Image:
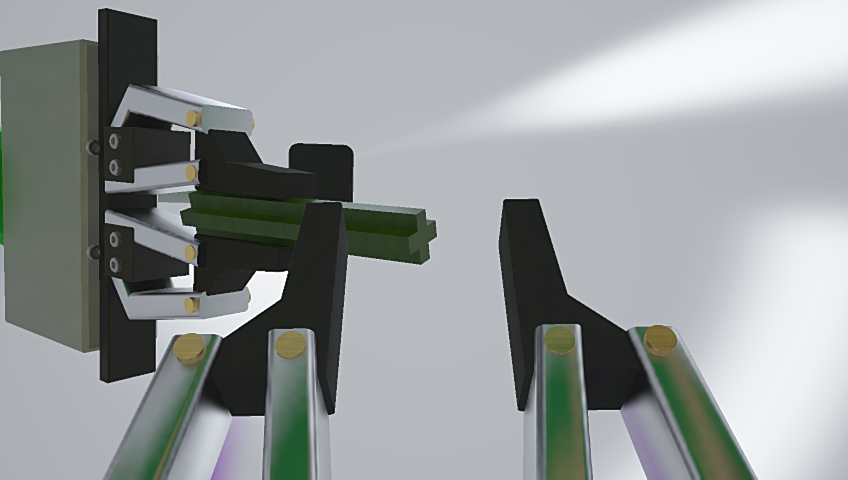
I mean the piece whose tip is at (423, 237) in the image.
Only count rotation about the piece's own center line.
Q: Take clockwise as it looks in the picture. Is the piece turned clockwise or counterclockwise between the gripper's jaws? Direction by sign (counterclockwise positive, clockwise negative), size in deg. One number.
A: +16

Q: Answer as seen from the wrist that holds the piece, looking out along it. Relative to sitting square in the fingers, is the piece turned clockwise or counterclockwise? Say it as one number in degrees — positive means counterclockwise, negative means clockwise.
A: -16
